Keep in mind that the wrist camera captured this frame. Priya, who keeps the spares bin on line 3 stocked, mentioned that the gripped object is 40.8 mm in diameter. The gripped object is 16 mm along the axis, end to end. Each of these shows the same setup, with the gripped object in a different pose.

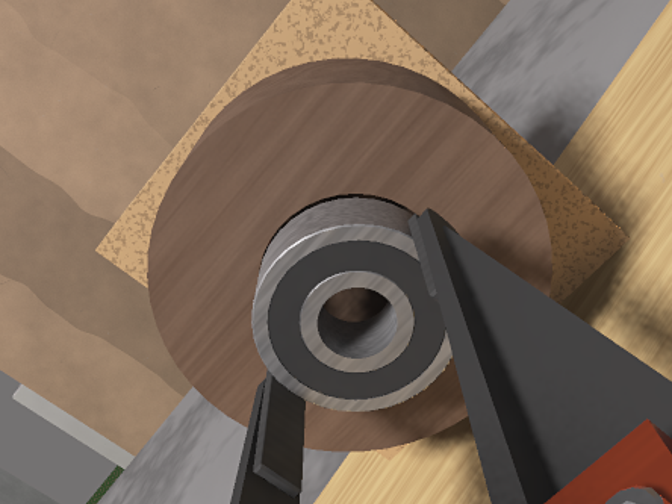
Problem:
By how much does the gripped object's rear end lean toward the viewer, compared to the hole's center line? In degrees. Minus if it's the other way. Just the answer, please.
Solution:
0
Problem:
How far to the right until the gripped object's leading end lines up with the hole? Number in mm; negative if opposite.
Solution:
0
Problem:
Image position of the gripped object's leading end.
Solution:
(354,289)
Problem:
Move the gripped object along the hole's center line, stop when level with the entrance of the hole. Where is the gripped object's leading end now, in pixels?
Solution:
(354,284)

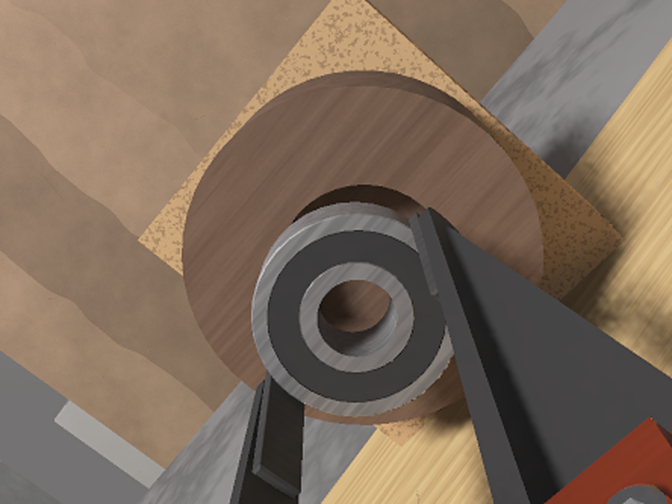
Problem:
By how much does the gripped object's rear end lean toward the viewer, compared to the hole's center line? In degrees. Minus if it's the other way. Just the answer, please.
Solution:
8
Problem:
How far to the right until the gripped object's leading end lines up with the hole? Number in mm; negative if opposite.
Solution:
2
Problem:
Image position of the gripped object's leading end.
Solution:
(353,297)
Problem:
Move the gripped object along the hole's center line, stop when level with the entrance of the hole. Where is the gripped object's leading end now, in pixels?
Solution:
(355,262)

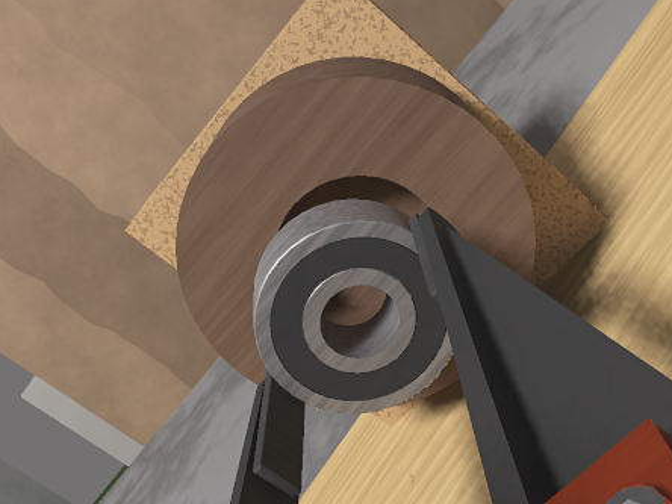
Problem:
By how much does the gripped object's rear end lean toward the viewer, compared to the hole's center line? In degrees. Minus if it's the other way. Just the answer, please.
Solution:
3
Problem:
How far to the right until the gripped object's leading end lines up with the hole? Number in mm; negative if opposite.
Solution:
3
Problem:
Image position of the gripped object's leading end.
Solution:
(350,292)
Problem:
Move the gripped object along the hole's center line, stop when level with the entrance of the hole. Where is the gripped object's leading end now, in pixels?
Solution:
(348,251)

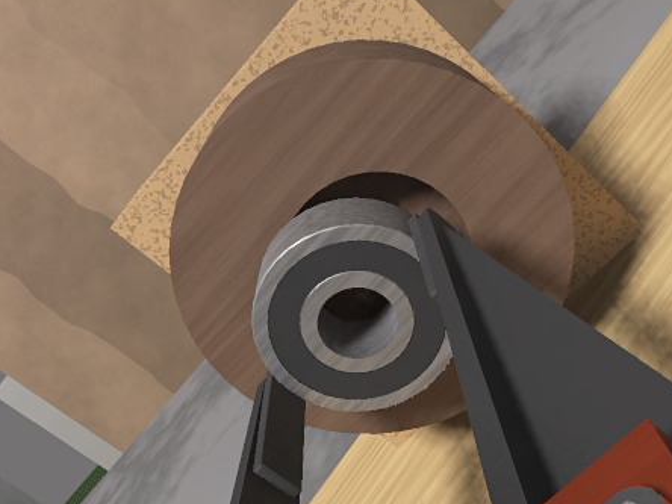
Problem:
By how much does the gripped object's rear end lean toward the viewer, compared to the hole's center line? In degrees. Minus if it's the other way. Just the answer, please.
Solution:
0
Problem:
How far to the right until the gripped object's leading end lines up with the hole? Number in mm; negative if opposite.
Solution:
5
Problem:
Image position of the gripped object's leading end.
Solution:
(354,289)
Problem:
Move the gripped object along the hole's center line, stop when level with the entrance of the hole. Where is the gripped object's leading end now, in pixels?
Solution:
(353,282)

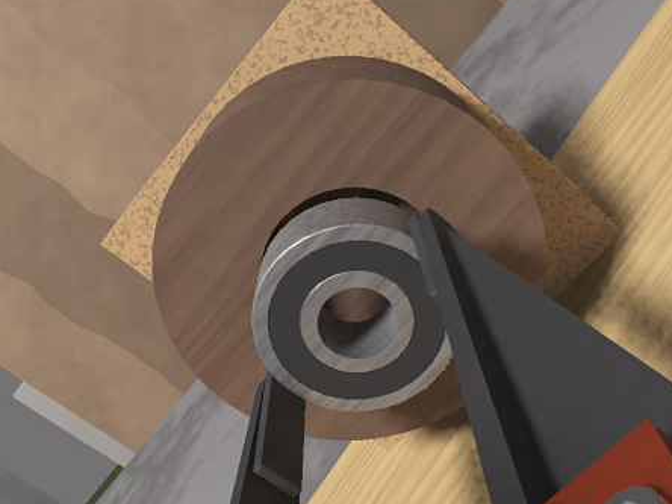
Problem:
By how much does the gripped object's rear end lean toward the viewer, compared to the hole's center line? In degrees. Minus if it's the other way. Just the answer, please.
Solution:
0
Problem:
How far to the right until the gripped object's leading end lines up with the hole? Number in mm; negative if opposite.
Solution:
0
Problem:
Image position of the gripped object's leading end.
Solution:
(354,289)
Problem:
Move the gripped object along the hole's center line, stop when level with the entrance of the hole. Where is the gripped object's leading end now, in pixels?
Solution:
(353,276)

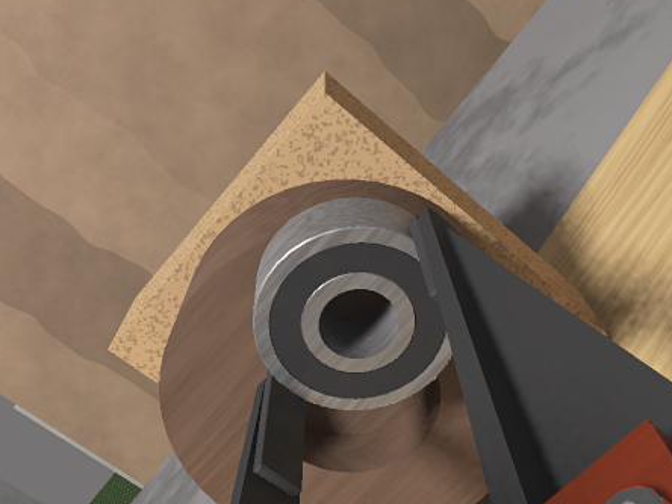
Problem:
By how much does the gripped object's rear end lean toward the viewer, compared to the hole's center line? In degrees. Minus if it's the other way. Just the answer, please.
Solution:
-2
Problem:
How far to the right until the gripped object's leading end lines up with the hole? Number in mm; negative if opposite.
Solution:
-2
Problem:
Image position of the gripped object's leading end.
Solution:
(352,288)
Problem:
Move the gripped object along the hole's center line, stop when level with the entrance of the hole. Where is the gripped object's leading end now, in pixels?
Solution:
(352,283)
